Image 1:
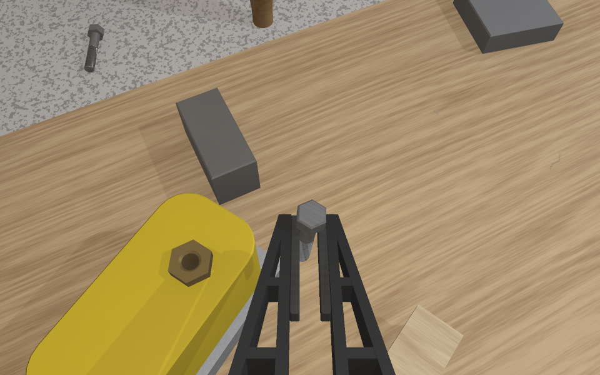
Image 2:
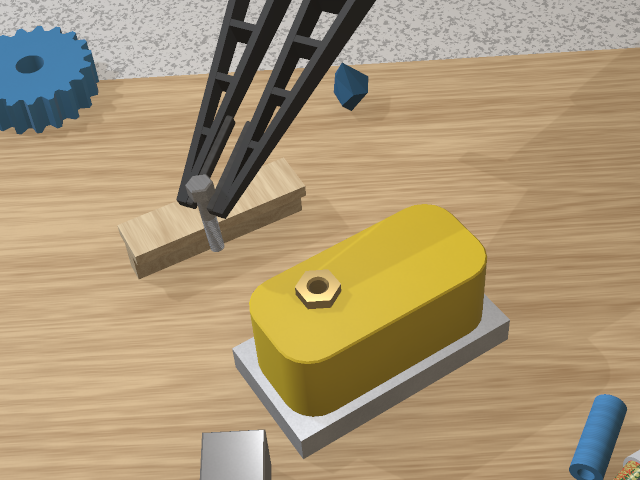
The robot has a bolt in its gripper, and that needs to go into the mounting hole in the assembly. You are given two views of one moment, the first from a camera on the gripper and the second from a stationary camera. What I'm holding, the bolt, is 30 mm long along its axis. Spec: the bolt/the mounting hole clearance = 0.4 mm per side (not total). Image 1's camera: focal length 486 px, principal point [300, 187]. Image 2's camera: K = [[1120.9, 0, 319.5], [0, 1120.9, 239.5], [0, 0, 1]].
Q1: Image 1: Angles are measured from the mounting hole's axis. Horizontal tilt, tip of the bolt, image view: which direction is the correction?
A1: Right
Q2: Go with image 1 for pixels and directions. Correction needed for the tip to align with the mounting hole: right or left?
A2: Left
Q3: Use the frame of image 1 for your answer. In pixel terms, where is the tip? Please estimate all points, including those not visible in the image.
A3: [301, 254]
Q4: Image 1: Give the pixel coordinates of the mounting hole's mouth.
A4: [189, 260]
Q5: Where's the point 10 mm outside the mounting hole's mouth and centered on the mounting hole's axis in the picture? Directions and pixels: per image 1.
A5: [183, 249]
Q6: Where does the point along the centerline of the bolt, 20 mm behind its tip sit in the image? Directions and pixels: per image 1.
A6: [308, 229]
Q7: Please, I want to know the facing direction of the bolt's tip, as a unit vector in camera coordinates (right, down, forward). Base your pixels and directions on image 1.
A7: [-0.09, 0.49, 0.87]
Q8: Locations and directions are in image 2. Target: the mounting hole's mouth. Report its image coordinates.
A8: [317, 285]
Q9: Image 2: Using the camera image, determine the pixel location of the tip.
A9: [217, 247]
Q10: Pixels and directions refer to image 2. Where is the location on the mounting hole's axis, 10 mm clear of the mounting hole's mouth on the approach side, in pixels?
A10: [316, 265]
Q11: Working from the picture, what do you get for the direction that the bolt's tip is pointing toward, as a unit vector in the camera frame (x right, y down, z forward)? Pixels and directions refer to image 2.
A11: [0.13, 0.69, 0.72]
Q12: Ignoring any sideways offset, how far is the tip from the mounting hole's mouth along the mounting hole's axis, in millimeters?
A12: 4 mm
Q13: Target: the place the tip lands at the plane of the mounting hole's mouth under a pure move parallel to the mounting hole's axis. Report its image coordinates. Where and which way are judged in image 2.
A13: [218, 254]
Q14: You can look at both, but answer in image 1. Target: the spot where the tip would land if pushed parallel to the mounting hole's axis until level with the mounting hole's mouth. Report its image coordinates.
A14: [301, 259]
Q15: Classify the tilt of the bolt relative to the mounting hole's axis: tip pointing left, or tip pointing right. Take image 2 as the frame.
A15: Right
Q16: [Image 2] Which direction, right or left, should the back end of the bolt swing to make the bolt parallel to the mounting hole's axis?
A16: Right
